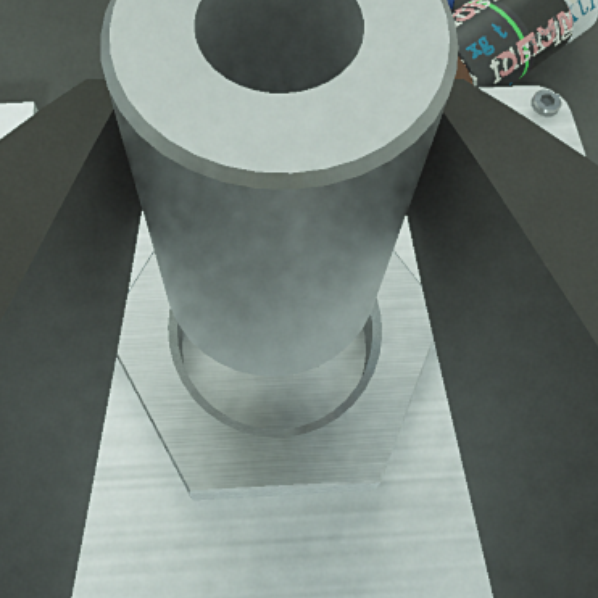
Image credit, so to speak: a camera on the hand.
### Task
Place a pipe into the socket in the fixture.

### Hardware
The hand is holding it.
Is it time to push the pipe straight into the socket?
Yes. It's lined up and straight, so guide it straight in.
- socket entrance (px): x=274, y=321
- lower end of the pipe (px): x=271, y=265
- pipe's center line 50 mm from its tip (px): x=277, y=83
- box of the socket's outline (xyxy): [177, 230, 373, 427]
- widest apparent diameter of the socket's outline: 198 px
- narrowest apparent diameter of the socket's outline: 195 px
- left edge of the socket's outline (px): x=177, y=316
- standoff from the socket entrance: 27.9 mm
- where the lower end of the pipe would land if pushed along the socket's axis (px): x=269, y=321
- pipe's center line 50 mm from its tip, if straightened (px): x=277, y=83
